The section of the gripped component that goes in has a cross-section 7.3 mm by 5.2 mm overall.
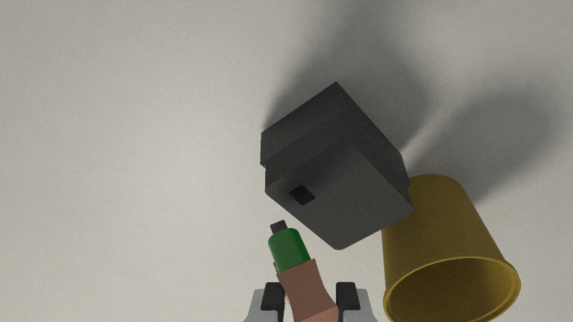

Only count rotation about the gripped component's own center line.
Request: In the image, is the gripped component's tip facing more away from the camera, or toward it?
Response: away
